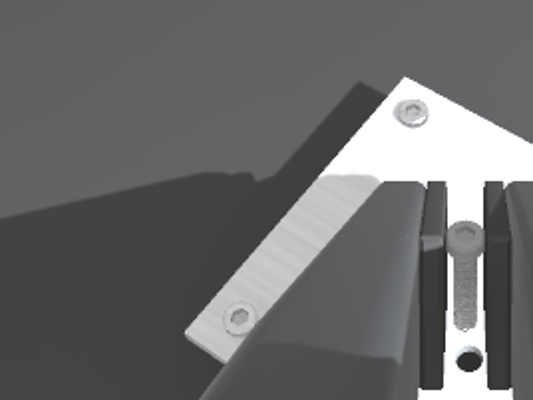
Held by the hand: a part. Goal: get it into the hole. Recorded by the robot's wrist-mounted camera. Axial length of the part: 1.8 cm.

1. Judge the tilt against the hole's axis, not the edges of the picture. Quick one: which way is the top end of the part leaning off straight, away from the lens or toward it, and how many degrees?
Away from the lens, 9°
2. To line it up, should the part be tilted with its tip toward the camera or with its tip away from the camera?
Tilt it 9° with its tip away from the camera.
